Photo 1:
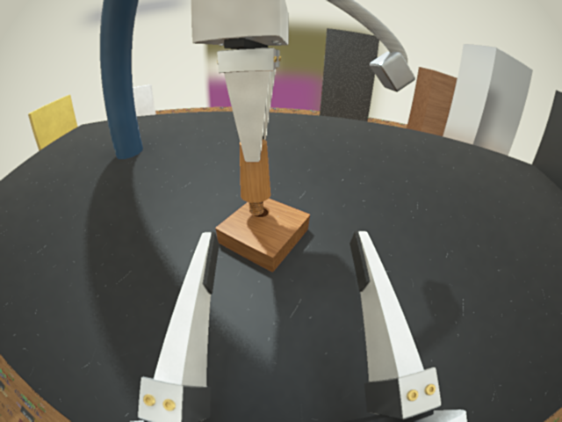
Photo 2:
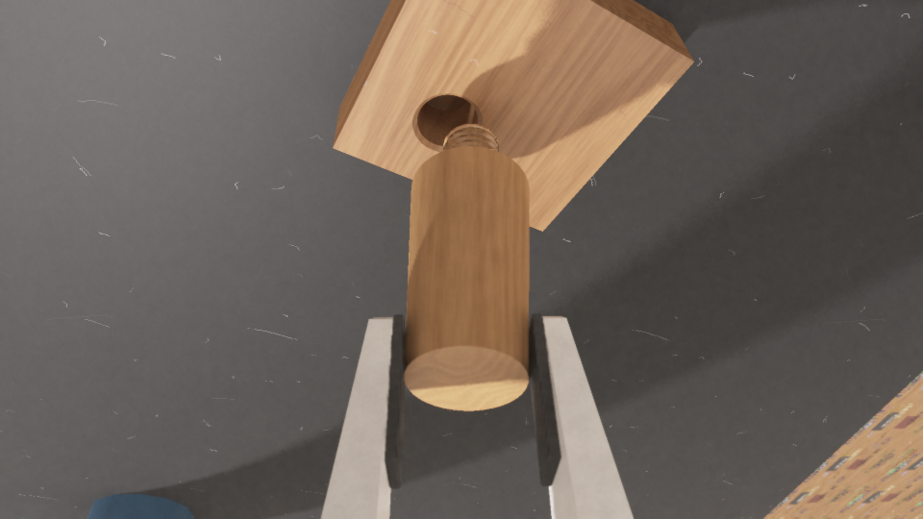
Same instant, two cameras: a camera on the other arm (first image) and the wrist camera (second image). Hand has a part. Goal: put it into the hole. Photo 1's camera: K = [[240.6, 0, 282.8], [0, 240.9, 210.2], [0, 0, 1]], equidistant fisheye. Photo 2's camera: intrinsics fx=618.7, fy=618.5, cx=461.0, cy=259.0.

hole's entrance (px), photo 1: (260, 211)
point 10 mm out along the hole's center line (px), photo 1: (260, 204)
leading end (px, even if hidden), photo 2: (471, 145)
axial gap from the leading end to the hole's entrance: 5.3 mm
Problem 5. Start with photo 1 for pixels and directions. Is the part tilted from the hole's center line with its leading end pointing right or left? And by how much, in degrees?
1° right
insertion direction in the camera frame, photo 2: [-0.04, -0.73, 0.68]
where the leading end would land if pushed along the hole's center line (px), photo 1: (256, 214)
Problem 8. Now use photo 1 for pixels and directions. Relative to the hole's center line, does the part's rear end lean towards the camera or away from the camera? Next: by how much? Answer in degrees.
4° away
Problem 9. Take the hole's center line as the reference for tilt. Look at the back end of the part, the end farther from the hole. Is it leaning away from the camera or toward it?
Away
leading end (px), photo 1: (256, 211)
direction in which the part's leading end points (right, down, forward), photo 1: [-0.01, 0.83, 0.56]
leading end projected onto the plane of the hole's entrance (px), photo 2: (470, 134)
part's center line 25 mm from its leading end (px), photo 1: (255, 190)
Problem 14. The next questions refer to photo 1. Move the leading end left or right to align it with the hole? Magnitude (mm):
4.5 mm right
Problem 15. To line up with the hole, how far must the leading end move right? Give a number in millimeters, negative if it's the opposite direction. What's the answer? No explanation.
4.5
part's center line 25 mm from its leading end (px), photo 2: (470, 205)
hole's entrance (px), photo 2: (447, 124)
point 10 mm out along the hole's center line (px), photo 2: (448, 145)
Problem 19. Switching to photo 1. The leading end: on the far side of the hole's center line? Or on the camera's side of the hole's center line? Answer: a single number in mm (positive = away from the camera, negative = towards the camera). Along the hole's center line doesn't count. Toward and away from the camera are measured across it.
-6.0
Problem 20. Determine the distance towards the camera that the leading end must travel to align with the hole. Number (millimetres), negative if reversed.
-6.0
